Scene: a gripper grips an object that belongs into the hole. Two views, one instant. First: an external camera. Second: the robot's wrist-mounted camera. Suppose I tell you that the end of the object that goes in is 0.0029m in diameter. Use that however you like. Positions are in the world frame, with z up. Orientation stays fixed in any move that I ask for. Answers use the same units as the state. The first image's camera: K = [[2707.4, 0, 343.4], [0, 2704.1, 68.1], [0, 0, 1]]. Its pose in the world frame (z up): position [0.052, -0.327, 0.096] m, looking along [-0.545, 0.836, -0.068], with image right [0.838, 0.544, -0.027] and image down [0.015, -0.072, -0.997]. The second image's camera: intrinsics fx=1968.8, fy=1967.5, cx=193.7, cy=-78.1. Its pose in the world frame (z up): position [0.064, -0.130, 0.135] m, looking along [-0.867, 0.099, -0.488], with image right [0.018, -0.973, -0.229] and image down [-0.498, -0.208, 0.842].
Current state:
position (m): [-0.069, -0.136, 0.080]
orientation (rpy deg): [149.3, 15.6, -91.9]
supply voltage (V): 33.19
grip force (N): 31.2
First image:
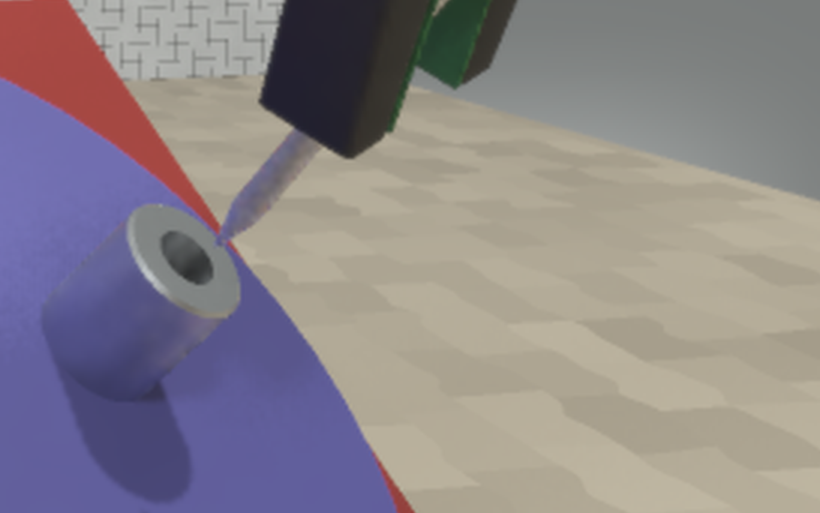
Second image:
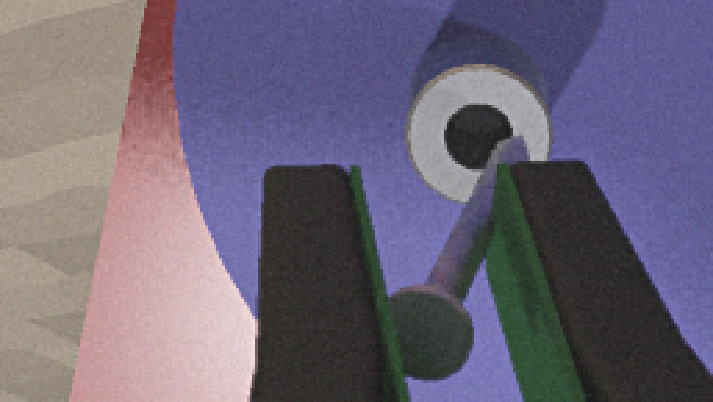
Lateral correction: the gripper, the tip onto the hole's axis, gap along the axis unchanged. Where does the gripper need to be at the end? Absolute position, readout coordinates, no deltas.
[-0.070, -0.133, 0.082]
